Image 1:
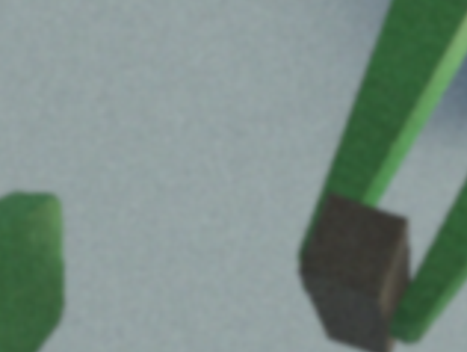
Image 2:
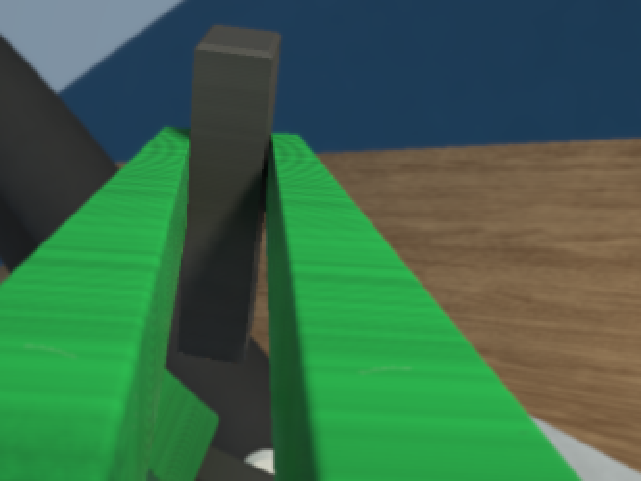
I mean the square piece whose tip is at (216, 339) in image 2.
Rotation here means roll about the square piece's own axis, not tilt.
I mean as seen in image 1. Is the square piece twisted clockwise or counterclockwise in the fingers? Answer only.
Counterclockwise
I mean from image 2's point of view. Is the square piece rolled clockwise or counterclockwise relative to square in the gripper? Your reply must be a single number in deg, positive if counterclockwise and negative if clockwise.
-8
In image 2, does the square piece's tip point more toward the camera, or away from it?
Away
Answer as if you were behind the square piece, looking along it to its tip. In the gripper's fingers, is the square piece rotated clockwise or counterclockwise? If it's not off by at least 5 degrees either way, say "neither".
Clockwise
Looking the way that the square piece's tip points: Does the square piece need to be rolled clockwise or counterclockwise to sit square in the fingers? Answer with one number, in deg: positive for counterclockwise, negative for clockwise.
8
